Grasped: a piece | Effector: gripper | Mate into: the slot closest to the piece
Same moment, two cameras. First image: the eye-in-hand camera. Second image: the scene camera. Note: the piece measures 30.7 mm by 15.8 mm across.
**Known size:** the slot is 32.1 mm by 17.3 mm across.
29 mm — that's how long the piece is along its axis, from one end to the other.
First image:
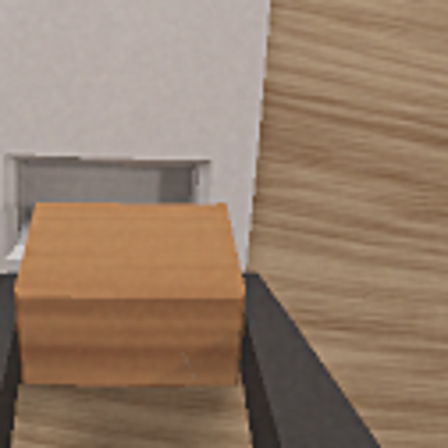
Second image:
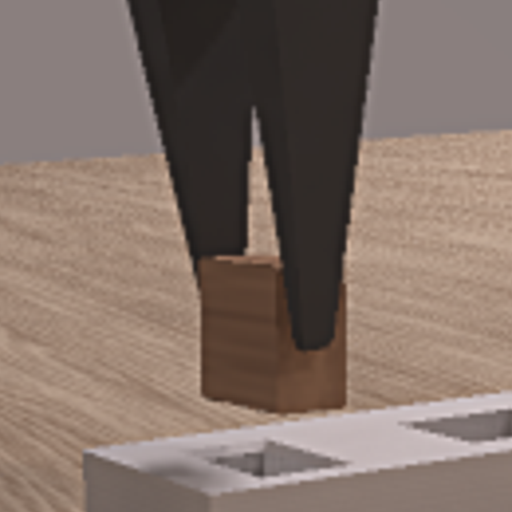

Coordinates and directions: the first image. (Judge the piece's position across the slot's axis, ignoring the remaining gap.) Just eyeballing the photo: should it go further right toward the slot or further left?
It should go further left.
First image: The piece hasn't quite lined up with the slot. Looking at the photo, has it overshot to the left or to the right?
It has overshot to the right.
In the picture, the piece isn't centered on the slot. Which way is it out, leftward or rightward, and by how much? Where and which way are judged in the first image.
Rightward, 4 mm
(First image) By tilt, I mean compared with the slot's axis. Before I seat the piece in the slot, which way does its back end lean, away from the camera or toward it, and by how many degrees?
Toward the camera, by 2.2 degrees.
